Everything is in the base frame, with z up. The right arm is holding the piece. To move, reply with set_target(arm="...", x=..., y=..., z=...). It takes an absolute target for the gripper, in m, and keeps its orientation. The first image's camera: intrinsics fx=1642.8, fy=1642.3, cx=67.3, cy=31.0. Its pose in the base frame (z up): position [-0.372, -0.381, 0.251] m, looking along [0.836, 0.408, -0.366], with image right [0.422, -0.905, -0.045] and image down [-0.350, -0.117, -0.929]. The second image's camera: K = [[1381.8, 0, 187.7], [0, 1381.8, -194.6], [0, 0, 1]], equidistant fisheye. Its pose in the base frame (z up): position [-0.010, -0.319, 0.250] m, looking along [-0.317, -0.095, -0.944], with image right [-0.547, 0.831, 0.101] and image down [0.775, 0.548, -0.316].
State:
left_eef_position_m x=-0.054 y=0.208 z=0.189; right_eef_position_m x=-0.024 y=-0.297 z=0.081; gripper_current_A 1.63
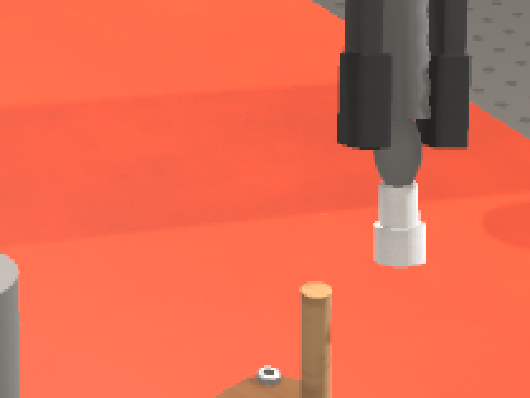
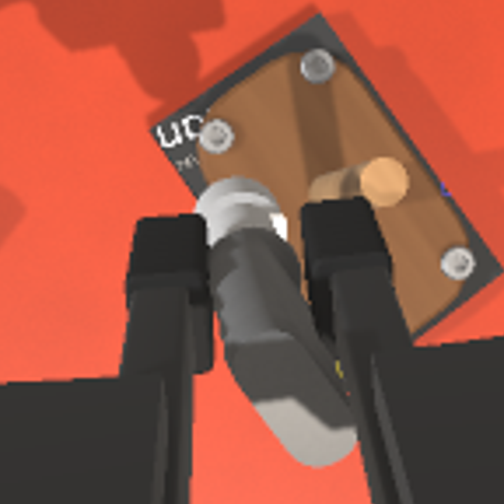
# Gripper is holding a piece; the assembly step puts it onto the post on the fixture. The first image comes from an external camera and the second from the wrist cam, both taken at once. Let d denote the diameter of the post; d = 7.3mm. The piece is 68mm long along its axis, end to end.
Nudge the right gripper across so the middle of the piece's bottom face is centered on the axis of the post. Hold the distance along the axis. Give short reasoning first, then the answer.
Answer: Now at x=-0.024 y=-0.297 z=0.081
Move by x=-0.016 y=0.016 z=0.000
x: -0.024 - 0.016 = -0.040
y: -0.297 + 0.016 = -0.281
z: 0.081 + 0.000 = 0.081
So: set_target(arm="right", x=-0.040, y=-0.281, z=0.081)

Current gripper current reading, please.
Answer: 1.63 A

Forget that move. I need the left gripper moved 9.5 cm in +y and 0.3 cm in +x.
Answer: set_target(arm="left", x=-0.051, y=0.303, z=0.189)
